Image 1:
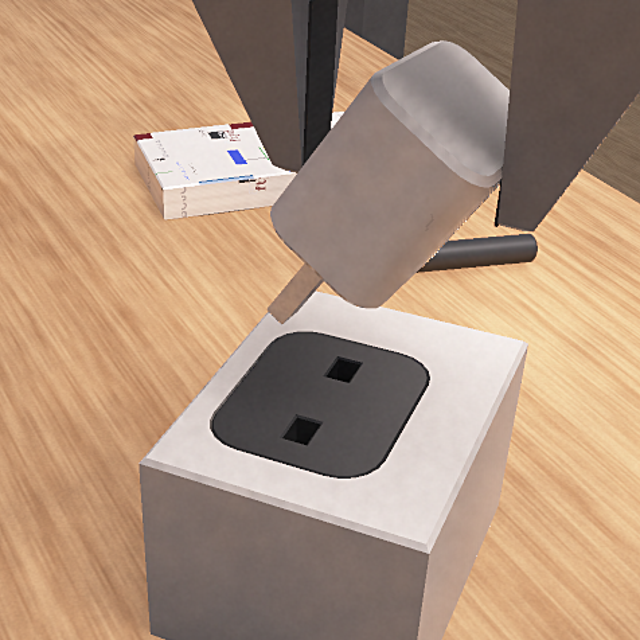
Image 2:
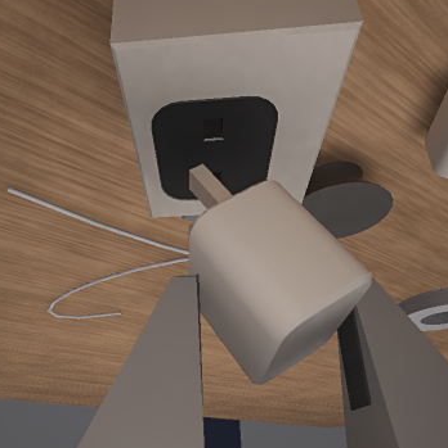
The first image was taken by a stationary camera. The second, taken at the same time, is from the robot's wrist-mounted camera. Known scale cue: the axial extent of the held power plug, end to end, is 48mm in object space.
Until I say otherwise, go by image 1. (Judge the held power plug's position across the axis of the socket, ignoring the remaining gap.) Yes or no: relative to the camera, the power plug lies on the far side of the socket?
Yes

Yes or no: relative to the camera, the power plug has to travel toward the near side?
Yes

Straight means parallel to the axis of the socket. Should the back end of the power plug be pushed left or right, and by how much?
Left, 31°

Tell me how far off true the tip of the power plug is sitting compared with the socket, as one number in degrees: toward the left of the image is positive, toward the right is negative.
31°

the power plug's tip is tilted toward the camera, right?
no

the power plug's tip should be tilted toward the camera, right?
yes

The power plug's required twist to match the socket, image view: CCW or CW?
CCW

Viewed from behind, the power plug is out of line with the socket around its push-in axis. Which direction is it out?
Clockwise

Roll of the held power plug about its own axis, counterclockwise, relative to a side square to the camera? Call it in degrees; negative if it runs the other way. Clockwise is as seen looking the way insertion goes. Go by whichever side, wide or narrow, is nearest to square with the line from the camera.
-6
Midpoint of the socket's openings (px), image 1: (323, 398)
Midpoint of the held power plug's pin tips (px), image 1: (306, 290)
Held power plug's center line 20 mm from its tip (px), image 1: (367, 219)
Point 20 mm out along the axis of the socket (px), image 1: (328, 311)
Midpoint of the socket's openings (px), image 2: (213, 157)
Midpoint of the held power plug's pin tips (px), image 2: (193, 204)
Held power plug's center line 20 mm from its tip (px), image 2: (236, 254)
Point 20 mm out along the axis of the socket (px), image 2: (216, 212)
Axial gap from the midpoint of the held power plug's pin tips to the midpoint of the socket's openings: 20 mm
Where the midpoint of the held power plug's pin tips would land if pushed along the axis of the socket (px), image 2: (192, 147)
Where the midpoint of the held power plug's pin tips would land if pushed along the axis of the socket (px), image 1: (303, 377)

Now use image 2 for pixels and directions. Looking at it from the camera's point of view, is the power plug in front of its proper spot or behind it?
front

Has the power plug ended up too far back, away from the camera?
No
